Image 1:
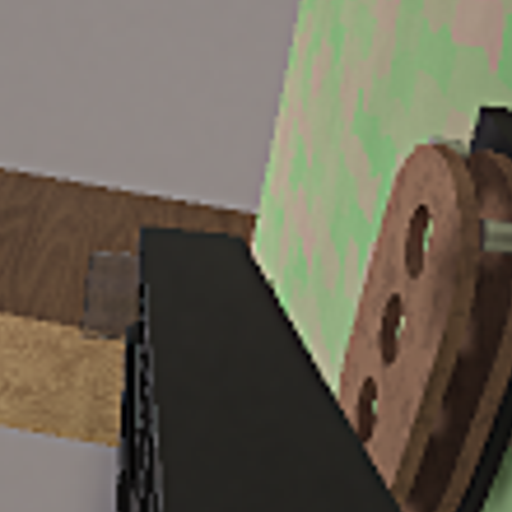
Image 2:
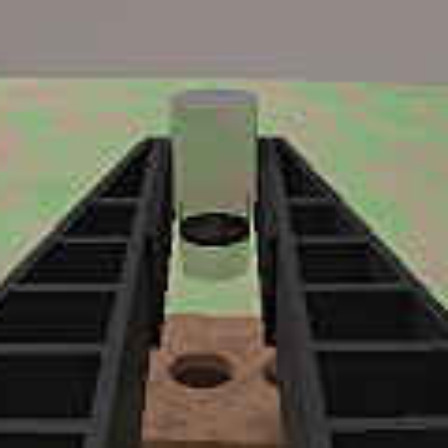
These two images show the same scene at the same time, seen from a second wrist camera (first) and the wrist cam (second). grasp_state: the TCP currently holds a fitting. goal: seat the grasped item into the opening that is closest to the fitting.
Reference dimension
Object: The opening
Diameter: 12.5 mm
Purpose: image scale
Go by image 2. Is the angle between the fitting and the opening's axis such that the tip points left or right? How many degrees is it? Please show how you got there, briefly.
Tip at (215, 267)
20 mm back along its center line: (214, 156)
If it were straight, that would be at (219, 158)
The difference has a component of 5.0 px left
At about 6.11 px/mm, that's 5.0 / 6.11 = 0.8 mm
Its back end leans asin(0.8 / 20) = 2° that way, so its tip points right
Answer: Right, 2°

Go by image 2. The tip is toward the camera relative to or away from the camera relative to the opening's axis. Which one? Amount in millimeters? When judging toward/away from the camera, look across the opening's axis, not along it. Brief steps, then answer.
Image 2: tip at (215, 267), opening at (201, 369)
Image 1: tip at (267, 313), opening at (391, 329)
Let g be the gap along the axis, d the offset away from image 2's camera, and s the offset to the right in image 2
s ≈ 2.0 mm
In image 2 it looks 17.5 mm out along the axis: 0.84 g + 0.55 d = 17.5
In image 1 it looks -0.5 mm across the axis (down is positive): -0.49 d - 0.87 s = -0.5
Solving: g = 22.5 mm, d = -2.5 mm
Answer: Toward, 2.5 mm

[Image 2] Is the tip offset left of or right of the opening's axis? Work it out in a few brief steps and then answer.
Tip at (215, 267), opening at (201, 369)
Gap along the axis ≈ 22.6 mm
Pushed straight in, it lands at (212, 377)
Its miss has a component of 10.8 px right
Scale that way ≈ 5.38 px/mm
Offset = 10.8 / 5.38 = 2.0 mm
Answer: Right
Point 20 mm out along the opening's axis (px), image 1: (278, 317)
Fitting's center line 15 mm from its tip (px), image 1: (176, 303)
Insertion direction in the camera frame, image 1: [0.98, 0.14, 0.13]
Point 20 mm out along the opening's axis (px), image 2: (203, 274)
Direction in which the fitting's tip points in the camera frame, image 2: [-0.03, 0.91, 0.41]
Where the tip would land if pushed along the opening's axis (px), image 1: (397, 327)

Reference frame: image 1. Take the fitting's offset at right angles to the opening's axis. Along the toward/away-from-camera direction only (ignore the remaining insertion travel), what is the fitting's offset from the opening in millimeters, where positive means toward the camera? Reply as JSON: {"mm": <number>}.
{"mm": 3.1}

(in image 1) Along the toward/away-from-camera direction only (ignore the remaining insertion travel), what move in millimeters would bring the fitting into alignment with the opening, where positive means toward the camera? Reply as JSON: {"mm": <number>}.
{"mm": -3.1}
